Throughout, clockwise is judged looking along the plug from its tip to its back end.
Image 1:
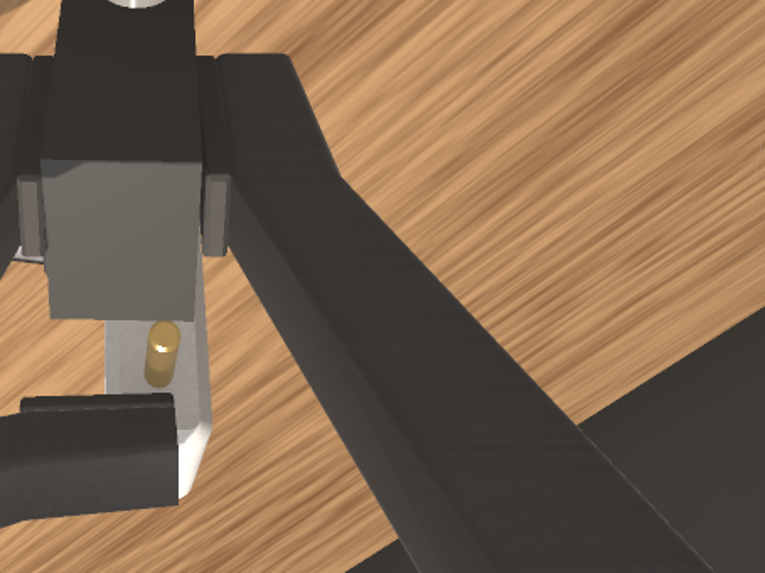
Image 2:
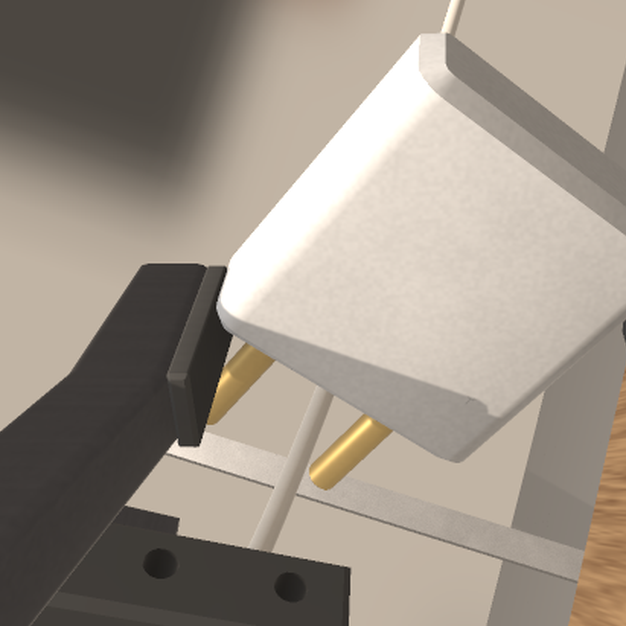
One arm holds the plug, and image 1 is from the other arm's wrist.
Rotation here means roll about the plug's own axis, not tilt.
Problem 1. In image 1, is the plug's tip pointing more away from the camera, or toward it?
Toward

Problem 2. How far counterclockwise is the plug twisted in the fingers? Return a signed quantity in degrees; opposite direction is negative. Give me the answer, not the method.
1
